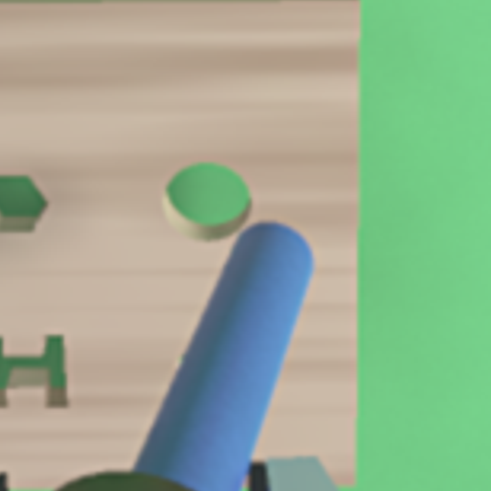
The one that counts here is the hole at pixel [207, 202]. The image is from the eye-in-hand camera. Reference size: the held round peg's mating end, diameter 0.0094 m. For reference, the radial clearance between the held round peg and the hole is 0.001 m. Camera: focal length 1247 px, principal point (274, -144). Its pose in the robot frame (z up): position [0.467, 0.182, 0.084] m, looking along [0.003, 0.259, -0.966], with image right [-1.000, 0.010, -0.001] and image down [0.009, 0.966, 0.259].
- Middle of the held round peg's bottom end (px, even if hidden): (275, 252)
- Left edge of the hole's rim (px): (163, 200)
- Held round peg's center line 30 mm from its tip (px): (203, 437)
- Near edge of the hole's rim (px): (209, 162)
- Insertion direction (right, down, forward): [0.00, -0.26, 0.97]
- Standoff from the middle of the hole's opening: 20 mm
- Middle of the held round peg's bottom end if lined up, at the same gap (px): (198, 295)
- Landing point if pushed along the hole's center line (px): (275, 164)
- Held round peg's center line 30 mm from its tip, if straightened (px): (275, 443)
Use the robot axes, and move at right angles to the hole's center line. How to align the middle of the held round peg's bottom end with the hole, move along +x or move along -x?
+x
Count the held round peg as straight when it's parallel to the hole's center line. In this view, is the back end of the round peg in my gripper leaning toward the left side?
Yes
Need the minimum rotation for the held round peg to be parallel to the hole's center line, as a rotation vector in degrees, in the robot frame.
[0, -12, 0]
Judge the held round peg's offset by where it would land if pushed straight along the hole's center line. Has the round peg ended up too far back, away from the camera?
No
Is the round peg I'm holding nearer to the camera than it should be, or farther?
It's nearer than it should be.
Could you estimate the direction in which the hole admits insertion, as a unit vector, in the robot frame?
[0.00, 0.00, -1.00]
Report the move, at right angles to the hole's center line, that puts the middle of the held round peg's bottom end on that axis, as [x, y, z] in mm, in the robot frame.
[8.8, 5.3, 0.0]
